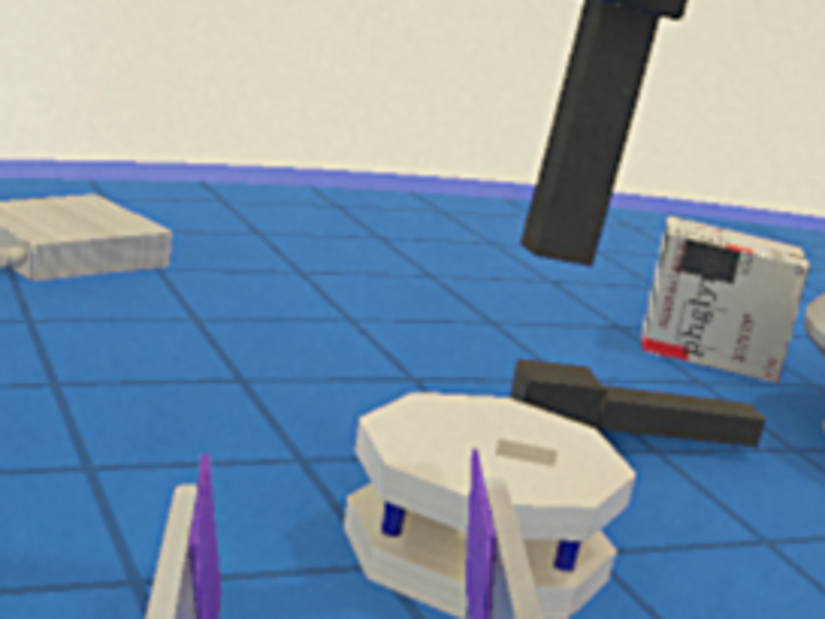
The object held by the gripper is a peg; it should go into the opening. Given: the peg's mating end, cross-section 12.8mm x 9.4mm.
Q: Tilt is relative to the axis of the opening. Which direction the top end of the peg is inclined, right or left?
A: It is inclined to the right.
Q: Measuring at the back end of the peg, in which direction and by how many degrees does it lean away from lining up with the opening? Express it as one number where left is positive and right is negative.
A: -4°
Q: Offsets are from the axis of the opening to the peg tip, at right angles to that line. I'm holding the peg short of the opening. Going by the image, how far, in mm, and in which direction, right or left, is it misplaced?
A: 2.4 mm, left
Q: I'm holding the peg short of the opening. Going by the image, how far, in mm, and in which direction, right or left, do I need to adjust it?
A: 2.4 mm, right
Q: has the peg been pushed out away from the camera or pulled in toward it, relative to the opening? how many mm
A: pulled in toward the camera, 7.7 mm
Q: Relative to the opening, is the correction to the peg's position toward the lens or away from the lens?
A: Away from the lens
